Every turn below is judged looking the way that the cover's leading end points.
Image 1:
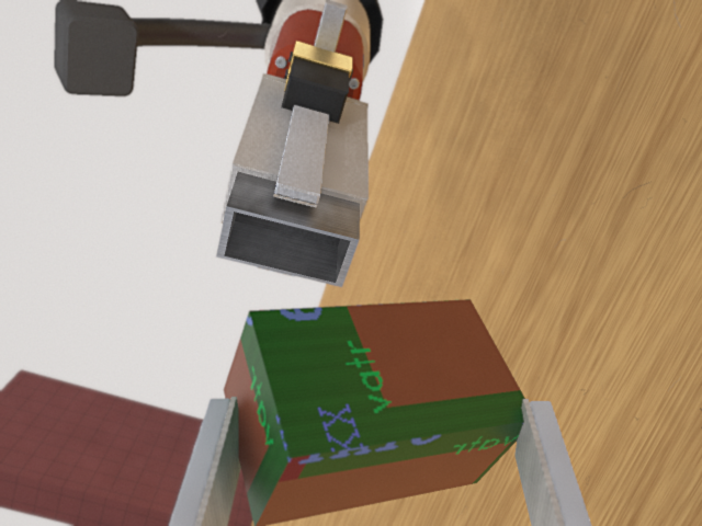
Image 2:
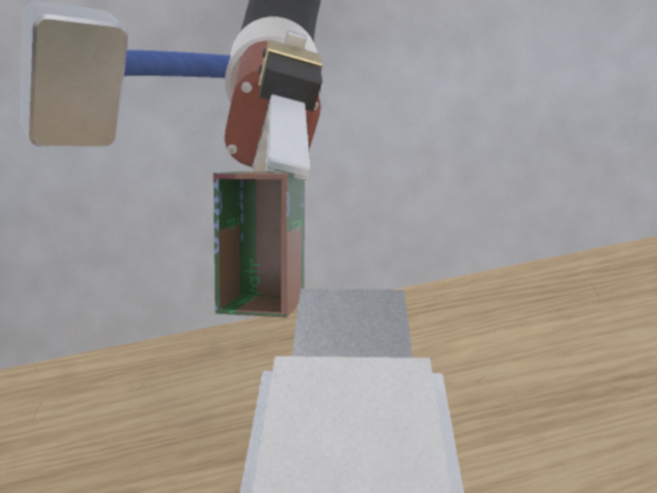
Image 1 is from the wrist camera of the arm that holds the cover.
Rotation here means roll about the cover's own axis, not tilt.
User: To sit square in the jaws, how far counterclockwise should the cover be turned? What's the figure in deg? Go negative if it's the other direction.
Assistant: 21.0
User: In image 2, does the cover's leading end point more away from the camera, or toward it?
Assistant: Toward
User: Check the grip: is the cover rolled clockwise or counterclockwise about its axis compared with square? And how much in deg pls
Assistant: 21.0° clockwise
